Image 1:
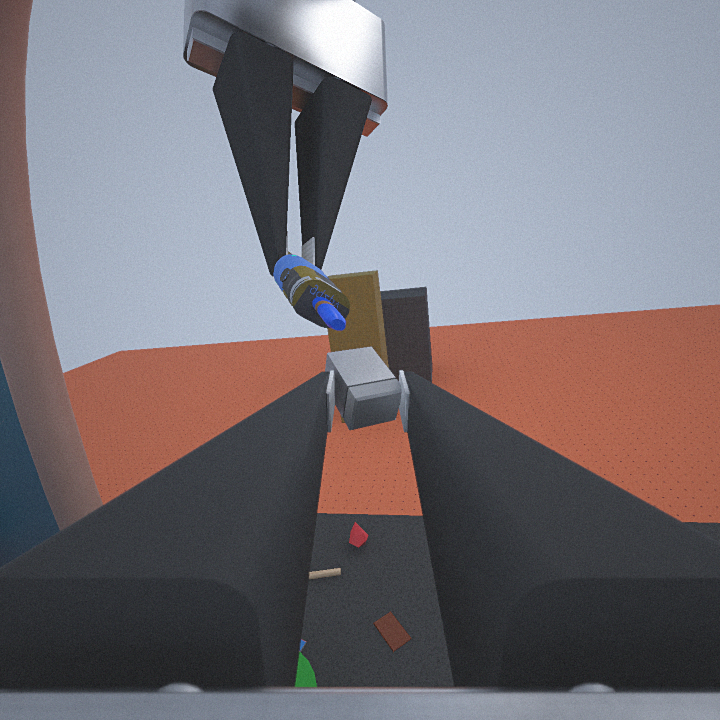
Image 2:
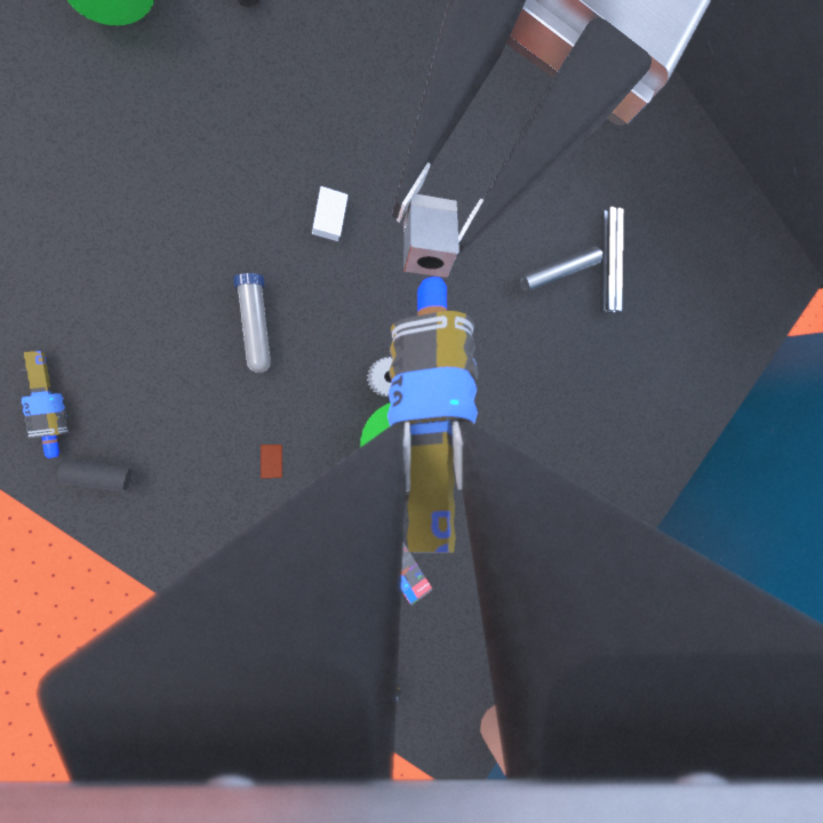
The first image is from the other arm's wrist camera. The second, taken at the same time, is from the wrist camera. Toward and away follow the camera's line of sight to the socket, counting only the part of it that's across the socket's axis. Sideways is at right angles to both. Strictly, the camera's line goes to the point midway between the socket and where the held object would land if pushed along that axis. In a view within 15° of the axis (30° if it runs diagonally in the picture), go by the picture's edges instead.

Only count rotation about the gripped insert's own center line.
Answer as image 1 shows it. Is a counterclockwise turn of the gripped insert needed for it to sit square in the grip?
Yes
